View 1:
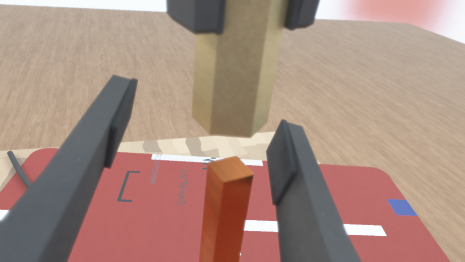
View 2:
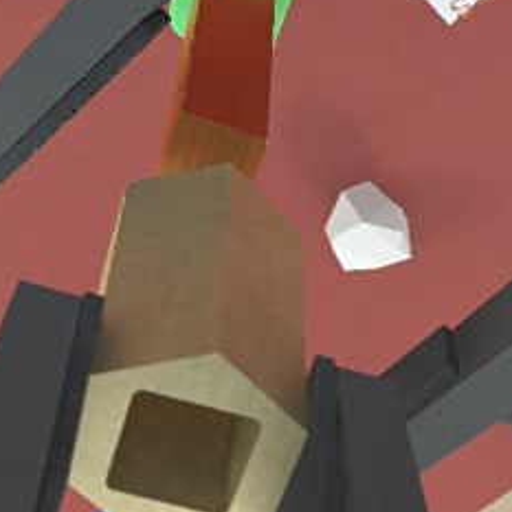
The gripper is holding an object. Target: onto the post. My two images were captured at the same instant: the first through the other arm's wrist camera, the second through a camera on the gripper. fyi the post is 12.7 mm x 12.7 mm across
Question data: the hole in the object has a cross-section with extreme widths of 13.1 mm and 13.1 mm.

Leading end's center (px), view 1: (229, 120)
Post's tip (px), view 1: (230, 168)
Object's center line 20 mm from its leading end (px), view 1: (236, 63)
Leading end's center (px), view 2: (201, 250)
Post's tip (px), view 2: (209, 166)
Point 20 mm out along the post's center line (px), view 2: (200, 237)
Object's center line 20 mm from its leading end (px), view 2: (193, 335)
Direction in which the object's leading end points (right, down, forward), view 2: [-0.01, -0.59, 0.81]
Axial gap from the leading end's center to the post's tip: 18.2 mm
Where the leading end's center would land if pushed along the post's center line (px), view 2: (209, 186)
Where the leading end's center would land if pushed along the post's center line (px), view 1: (224, 164)

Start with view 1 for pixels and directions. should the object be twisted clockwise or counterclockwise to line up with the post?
clockwise

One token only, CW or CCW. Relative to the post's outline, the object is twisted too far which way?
CCW

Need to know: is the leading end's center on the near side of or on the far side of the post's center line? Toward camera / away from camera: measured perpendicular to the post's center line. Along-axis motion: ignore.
Far side

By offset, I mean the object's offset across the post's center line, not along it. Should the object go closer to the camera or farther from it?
Closer
